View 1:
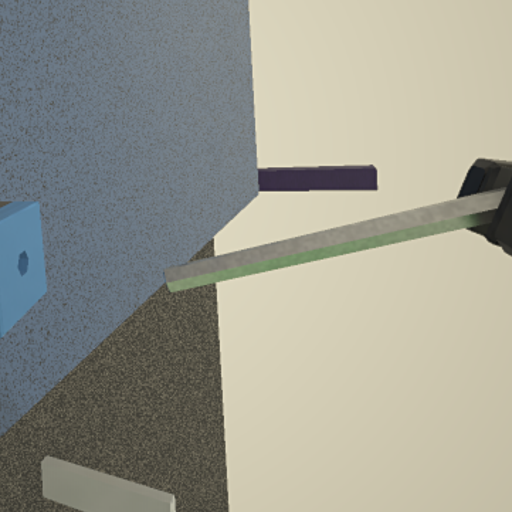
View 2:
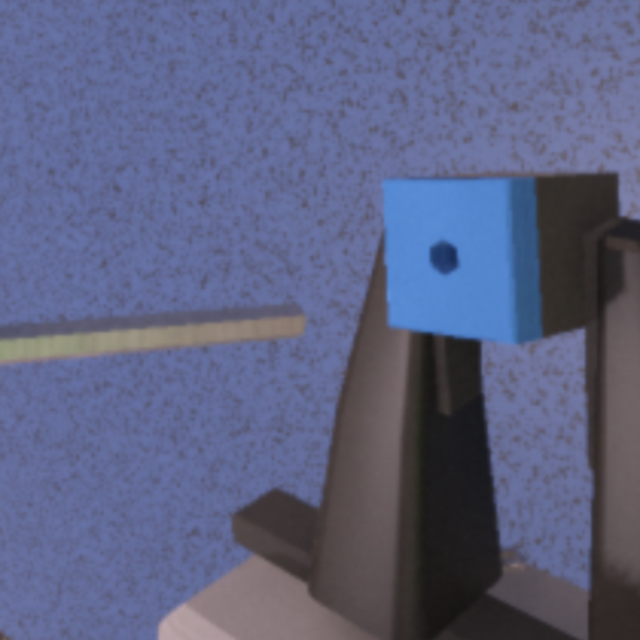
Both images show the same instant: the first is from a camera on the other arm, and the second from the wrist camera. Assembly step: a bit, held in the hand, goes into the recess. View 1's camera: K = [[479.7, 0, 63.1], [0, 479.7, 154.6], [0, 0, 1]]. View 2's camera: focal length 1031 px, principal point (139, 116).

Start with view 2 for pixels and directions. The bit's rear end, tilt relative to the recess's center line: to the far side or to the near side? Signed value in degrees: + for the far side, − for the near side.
15

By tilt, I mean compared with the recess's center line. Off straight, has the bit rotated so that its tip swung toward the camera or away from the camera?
Toward the camera

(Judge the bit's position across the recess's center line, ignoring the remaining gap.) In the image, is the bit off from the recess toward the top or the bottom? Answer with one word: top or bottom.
bottom

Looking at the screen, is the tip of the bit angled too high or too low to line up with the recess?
Too low

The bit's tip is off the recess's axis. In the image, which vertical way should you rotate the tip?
Up
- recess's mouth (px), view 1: (23, 263)
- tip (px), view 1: (166, 280)
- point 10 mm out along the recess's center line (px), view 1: (79, 265)
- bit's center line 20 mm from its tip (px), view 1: (318, 245)
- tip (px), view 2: (299, 320)
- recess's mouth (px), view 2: (443, 257)
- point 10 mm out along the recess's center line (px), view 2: (388, 265)
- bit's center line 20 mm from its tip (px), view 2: (113, 335)
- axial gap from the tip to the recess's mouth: 24.4 mm
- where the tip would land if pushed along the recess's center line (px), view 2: (446, 293)
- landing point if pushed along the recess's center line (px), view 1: (12, 272)
